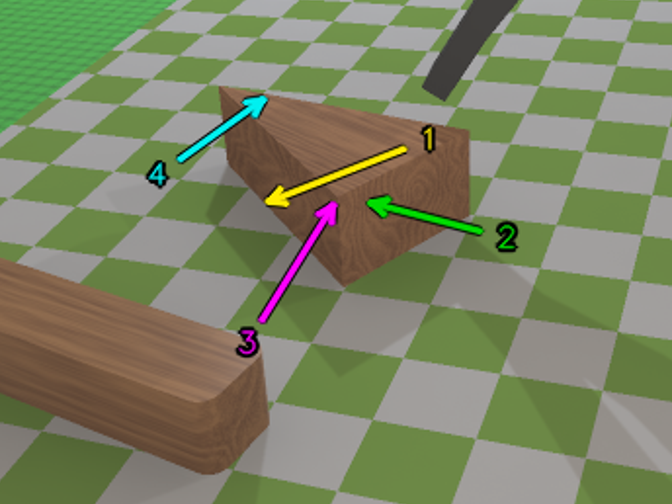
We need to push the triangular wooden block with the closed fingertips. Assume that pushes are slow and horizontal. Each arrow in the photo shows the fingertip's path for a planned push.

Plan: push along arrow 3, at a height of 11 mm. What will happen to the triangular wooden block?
It slides, and turns counterclockwise by about 25° (seen from above).
